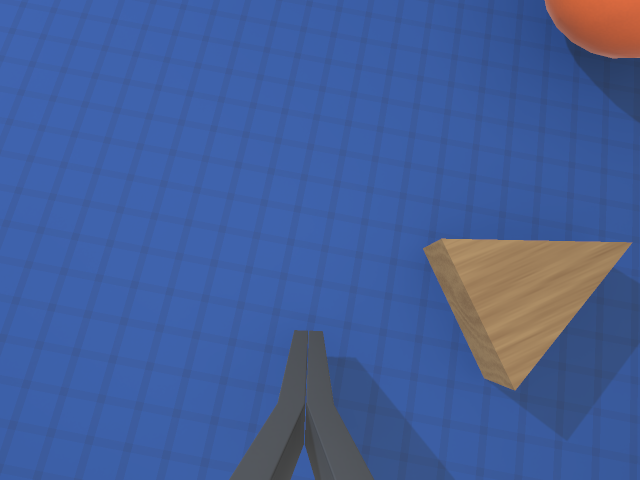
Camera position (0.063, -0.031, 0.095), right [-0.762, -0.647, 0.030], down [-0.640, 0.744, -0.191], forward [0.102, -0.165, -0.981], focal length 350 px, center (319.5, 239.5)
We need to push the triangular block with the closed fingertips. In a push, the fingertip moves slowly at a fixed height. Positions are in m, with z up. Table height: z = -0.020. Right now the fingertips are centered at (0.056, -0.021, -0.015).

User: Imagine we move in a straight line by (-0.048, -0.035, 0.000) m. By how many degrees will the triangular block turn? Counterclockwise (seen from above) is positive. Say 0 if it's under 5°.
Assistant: 23
